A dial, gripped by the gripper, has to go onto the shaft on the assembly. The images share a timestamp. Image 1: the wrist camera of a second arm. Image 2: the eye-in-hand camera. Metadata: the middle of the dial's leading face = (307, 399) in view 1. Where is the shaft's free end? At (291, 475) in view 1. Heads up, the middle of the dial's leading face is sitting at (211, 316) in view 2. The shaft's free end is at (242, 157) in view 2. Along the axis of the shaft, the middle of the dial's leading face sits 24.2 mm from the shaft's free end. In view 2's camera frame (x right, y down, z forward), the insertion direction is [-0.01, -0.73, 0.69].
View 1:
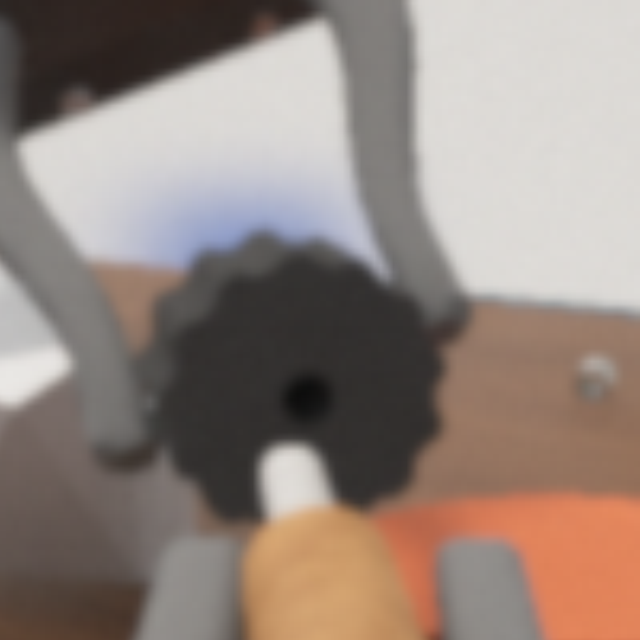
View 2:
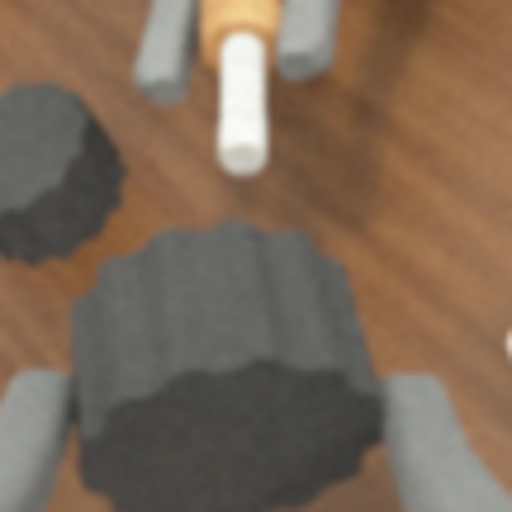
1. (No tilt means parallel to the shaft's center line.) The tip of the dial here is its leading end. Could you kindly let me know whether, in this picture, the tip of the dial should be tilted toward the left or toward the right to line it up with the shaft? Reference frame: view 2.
The tip should be tilted toward the right.
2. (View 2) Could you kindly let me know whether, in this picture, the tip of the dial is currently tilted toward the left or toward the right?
The tip is tilted toward the left.
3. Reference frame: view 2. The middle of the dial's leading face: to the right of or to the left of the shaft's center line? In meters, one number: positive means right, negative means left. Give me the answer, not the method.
-0.004
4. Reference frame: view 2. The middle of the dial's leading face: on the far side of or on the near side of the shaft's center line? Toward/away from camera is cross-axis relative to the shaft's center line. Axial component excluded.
Far side
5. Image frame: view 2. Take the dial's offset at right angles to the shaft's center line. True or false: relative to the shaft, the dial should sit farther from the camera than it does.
False
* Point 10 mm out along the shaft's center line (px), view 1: (282, 439)
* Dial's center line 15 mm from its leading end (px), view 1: (276, 368)
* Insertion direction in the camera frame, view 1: [0.15, 0.26, -0.95]
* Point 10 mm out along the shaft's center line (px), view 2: (242, 214)
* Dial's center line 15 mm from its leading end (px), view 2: (230, 427)
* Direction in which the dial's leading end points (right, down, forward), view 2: [-0.16, -0.72, 0.67]
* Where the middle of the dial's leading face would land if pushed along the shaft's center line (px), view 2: (215, 168)
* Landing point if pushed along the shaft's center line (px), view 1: (334, 479)
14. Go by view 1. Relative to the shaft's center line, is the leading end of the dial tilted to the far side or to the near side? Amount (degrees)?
Near side, 1°
